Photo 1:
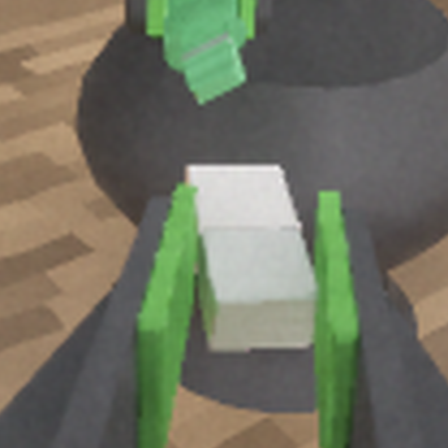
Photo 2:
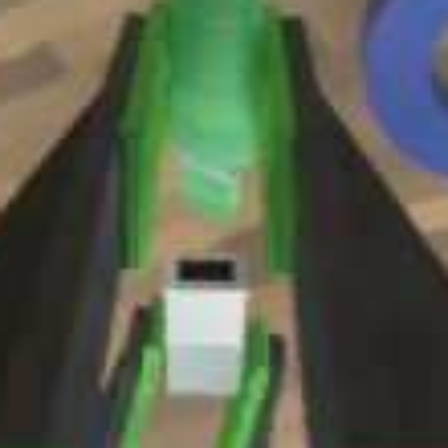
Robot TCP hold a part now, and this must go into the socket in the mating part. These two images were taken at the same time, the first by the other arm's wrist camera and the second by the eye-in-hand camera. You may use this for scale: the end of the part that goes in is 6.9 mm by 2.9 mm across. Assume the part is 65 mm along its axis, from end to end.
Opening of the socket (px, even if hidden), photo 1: [231, 190]
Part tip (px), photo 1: [218, 86]
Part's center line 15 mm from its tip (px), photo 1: [203, 30]
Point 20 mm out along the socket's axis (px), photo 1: [208, 102]
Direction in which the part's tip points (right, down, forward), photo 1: [0.17, 0.59, -0.79]
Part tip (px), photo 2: [210, 206]
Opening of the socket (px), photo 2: [205, 270]
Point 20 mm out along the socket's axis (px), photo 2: [207, 167]
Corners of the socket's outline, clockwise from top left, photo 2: [177, 259], [233, 260], [233, 282], [176, 280]
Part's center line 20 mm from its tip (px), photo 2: [212, 86]
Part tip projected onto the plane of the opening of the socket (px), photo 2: [208, 294]
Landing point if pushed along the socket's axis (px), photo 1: [238, 161]
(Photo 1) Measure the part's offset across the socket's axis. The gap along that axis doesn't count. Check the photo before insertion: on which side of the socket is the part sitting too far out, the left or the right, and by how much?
The right, 1.7 mm
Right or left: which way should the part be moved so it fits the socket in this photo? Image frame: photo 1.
left
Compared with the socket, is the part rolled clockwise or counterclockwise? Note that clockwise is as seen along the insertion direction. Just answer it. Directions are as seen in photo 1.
Clockwise
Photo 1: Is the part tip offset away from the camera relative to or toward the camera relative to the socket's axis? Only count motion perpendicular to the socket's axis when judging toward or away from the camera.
Toward
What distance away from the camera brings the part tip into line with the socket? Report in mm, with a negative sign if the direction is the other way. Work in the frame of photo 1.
3.8
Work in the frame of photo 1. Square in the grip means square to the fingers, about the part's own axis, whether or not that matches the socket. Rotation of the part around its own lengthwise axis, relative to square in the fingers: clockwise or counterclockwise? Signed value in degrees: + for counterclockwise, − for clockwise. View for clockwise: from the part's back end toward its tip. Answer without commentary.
-30.9
